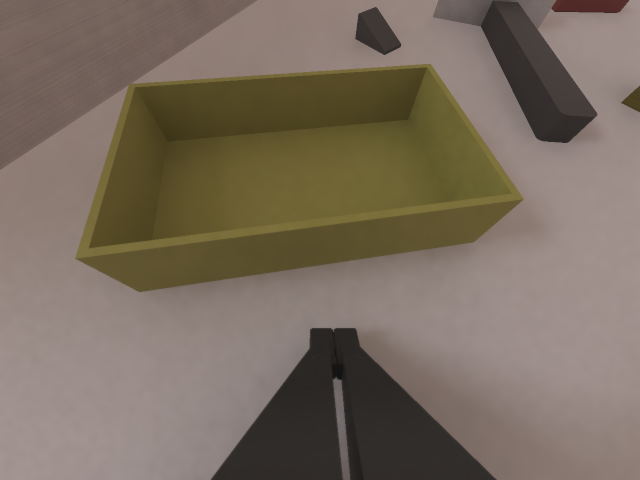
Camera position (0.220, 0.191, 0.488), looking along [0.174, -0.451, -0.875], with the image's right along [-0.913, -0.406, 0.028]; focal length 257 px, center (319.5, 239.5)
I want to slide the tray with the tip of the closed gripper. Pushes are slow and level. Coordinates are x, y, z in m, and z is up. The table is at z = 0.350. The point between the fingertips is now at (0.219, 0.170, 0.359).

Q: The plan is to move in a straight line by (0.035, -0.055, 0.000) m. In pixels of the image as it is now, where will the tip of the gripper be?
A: (314, 222)

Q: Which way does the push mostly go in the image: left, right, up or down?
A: up

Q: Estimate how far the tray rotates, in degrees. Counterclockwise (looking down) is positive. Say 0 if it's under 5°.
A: 0
